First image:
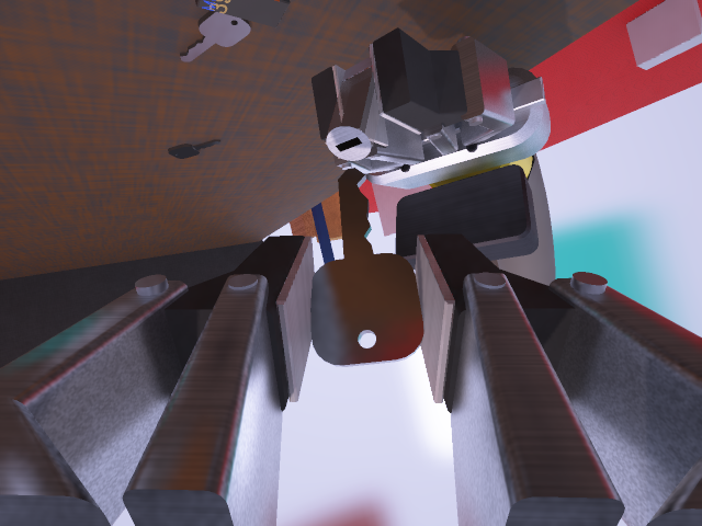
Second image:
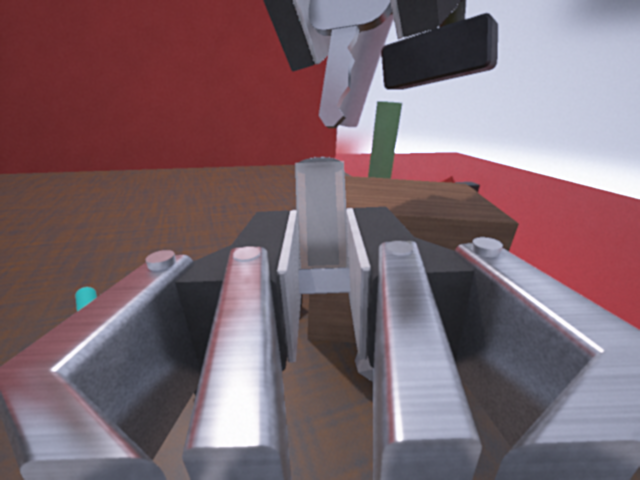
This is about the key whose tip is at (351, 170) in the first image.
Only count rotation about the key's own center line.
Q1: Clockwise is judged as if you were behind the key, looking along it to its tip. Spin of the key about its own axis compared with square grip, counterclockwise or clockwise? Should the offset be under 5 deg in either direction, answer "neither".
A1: Counterclockwise
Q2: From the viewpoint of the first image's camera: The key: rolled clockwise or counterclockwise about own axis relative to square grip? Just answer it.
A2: Counterclockwise
